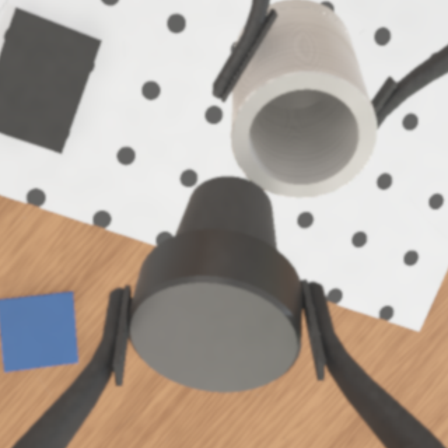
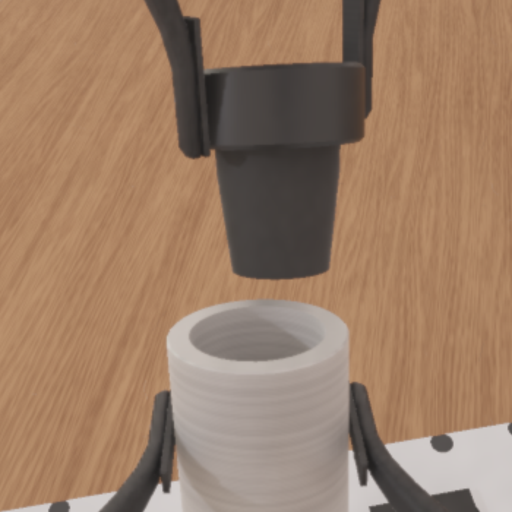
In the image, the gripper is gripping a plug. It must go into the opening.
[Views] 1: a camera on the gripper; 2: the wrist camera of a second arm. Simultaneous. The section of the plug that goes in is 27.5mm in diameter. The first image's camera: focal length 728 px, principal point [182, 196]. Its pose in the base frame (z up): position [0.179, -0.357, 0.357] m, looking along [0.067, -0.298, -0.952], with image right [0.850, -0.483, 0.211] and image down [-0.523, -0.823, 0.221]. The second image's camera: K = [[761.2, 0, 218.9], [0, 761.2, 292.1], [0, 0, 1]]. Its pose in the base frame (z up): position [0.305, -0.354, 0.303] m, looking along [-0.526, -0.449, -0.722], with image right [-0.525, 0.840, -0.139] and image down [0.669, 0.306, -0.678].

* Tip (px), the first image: [230, 209]
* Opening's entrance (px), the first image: [303, 139]
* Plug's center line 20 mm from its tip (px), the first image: [223, 262]
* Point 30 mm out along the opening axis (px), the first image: [312, 206]
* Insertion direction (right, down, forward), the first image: [0.07, -0.56, 0.83]
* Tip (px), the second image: [280, 268]
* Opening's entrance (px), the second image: [257, 331]
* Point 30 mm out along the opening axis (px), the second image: [250, 185]
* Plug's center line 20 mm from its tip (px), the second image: [278, 181]
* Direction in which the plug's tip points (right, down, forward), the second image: [0.05, 0.97, 0.24]
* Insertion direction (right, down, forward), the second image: [0.06, 0.93, 0.35]
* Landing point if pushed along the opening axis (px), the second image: [281, 286]
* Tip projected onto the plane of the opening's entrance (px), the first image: [230, 199]
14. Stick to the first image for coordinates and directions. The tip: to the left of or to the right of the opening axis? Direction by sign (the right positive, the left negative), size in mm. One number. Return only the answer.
-19.5
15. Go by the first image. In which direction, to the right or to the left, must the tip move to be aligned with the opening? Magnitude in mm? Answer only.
19.5 mm right
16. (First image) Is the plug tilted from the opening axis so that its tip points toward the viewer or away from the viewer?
Toward
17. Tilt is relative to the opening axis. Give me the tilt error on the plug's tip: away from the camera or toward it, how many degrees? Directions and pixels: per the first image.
Toward the camera, 5°
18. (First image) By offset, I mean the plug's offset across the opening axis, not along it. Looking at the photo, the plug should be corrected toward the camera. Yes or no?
Yes
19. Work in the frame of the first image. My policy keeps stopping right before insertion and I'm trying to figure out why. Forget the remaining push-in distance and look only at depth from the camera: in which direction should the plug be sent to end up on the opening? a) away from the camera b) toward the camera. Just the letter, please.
b
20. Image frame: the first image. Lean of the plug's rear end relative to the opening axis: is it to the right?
No
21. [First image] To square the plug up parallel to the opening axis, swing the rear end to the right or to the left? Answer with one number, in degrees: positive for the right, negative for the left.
4
